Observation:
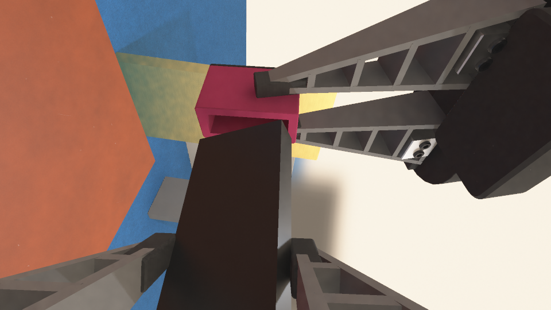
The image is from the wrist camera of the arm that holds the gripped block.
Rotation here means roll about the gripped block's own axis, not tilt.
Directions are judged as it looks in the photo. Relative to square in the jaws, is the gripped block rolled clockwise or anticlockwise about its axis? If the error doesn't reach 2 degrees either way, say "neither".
anticlockwise
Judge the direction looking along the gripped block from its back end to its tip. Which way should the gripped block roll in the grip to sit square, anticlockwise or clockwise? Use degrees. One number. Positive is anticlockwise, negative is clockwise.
-22
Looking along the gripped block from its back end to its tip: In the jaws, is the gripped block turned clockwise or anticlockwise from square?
anticlockwise
